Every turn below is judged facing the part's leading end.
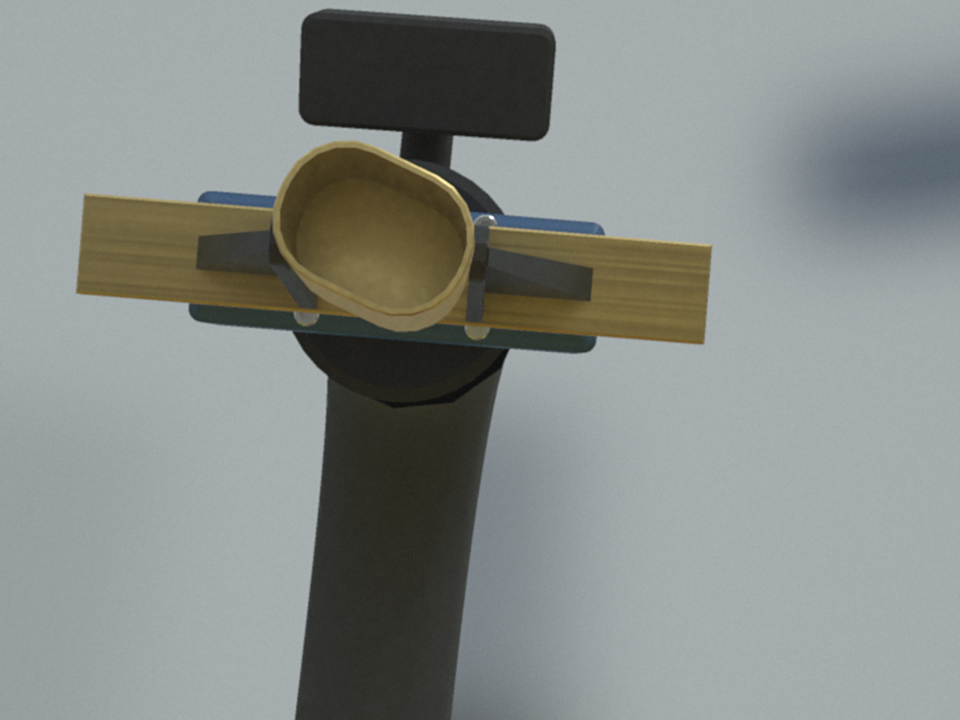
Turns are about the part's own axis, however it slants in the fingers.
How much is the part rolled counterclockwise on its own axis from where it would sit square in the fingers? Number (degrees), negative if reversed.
-21.1
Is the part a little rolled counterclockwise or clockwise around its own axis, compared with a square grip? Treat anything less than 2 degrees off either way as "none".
clockwise
